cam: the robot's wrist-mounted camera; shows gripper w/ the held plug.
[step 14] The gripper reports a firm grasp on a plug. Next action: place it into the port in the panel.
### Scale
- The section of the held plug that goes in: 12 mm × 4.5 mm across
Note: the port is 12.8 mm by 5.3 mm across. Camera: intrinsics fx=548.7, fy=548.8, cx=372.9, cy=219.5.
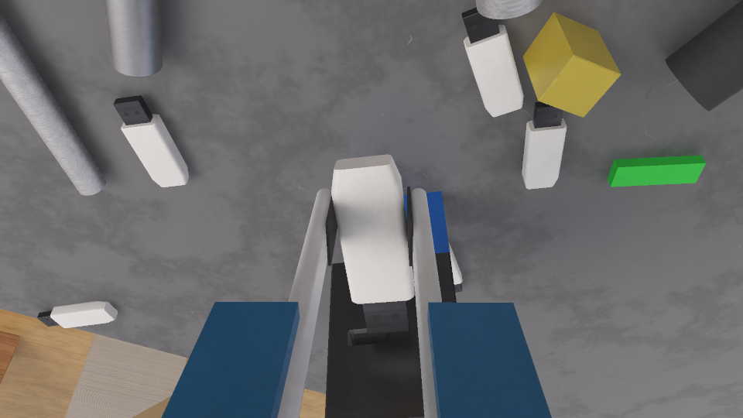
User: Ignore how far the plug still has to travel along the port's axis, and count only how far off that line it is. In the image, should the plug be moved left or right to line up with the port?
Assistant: Left
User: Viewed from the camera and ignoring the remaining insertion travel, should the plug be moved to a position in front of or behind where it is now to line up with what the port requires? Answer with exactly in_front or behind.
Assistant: behind
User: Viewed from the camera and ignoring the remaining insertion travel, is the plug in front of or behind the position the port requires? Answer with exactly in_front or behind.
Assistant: in_front
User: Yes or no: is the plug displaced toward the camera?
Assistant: Yes
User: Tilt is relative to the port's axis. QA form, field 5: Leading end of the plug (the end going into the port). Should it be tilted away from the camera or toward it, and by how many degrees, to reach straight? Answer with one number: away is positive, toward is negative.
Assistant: 20.5°
